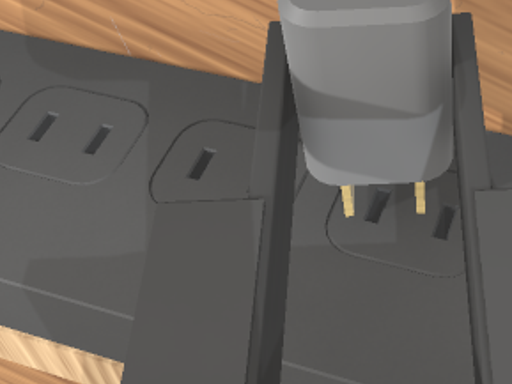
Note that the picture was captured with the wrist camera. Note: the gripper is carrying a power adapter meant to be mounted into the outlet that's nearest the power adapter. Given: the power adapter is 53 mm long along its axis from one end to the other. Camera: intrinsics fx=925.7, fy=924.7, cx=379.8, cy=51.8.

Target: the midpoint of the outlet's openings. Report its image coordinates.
x=411, y=213

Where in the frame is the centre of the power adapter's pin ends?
x=385, y=201

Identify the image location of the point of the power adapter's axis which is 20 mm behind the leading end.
x=378, y=127

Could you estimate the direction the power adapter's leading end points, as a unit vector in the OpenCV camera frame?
[0.06, 0.73, 0.69]

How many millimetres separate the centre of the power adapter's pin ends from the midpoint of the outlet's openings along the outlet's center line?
1.5 mm

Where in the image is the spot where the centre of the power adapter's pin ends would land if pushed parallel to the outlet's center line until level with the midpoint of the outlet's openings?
x=385, y=206

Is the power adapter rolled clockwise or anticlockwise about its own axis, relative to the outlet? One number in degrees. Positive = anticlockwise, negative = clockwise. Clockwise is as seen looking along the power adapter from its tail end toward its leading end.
+19

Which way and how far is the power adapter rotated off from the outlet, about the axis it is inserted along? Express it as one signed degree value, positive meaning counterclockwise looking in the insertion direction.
+19°

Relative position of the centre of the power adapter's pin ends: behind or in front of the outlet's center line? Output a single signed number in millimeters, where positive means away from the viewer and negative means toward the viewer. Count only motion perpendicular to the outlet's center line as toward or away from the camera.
+1.8
